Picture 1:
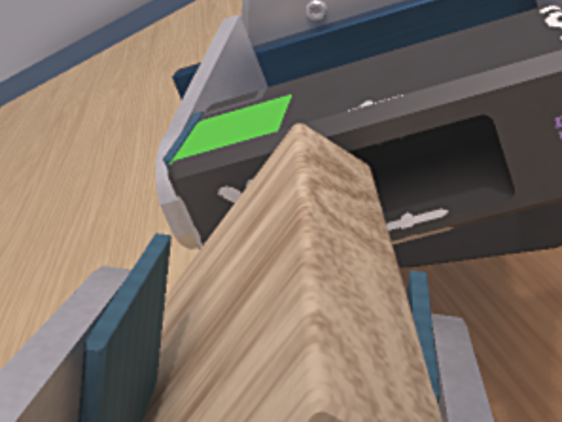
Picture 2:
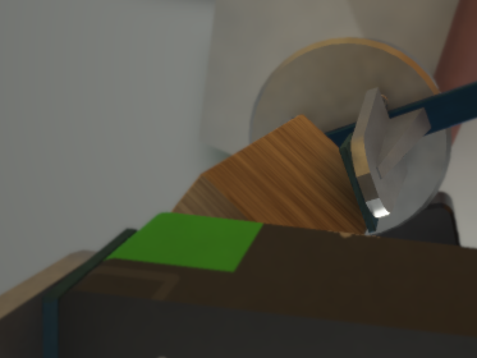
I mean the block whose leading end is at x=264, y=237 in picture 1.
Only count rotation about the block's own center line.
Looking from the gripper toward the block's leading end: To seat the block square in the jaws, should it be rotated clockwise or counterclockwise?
counterclockwise
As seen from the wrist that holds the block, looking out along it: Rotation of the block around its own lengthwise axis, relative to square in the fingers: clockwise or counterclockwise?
clockwise
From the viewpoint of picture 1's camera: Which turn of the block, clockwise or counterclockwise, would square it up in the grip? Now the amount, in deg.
counterclockwise, 29 deg
